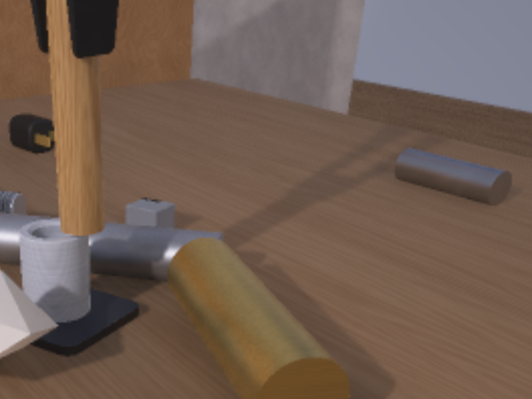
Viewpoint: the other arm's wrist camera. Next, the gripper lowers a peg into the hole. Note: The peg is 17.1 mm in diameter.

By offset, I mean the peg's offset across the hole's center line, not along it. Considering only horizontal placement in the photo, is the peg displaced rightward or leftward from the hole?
It's displaced rightward.
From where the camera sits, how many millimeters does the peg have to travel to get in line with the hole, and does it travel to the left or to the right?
11.2 mm, to the left
